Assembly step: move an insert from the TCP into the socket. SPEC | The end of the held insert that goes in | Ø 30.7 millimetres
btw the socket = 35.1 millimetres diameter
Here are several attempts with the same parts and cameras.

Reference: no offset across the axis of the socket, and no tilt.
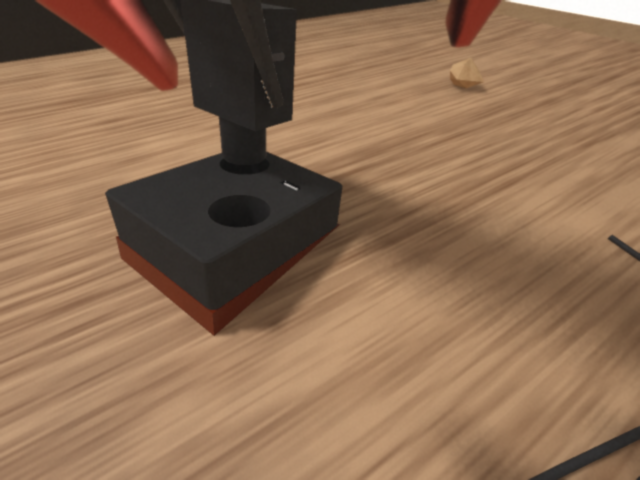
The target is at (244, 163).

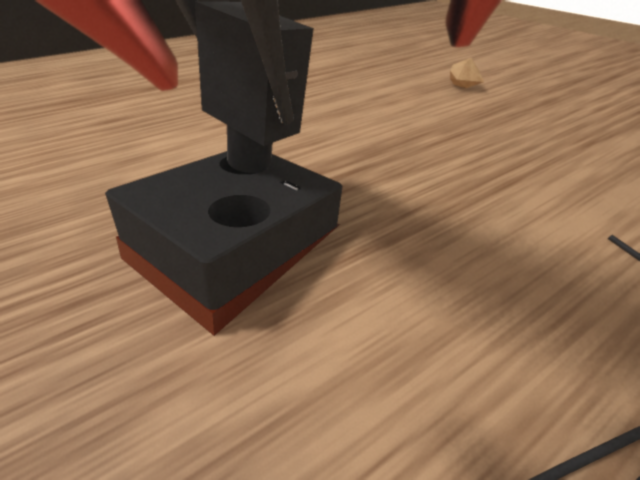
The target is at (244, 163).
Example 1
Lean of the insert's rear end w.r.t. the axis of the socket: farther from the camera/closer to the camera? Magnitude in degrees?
Closer, 5 deg
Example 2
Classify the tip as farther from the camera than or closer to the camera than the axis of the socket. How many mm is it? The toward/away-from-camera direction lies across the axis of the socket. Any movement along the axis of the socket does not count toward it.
Closer, 1.0 mm
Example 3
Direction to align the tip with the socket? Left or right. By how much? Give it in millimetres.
Left, 3.3 mm

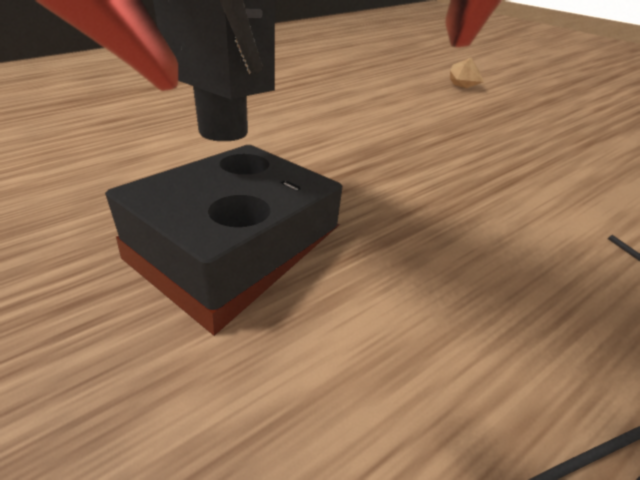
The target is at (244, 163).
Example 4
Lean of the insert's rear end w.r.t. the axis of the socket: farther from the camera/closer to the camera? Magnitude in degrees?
0 deg
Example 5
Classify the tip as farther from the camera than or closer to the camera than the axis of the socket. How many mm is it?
Closer, 9.7 mm
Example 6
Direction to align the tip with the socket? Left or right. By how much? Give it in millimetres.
Right, 12.6 mm

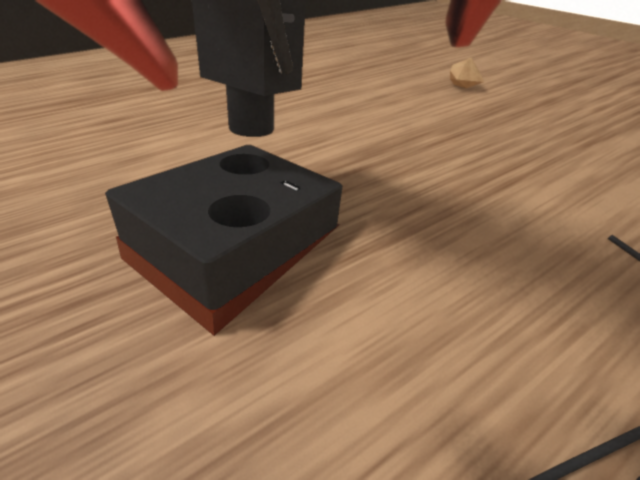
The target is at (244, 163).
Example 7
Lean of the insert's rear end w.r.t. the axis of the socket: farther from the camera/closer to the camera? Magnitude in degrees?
Farther, 2 deg
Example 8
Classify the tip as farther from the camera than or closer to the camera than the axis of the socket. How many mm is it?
Farther, 3.3 mm
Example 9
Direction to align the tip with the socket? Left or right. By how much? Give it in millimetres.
Left, 5.6 mm
